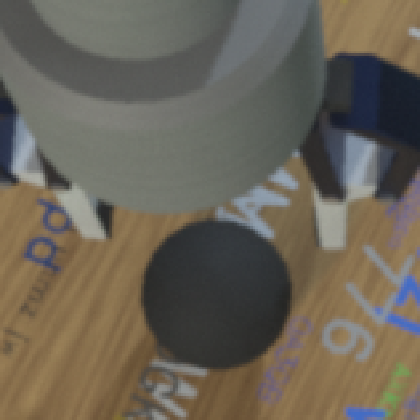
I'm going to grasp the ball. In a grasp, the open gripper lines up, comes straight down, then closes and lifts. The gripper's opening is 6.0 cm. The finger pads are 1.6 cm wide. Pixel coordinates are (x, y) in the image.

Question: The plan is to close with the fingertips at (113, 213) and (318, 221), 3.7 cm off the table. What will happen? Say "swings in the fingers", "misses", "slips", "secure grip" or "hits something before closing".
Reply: slips
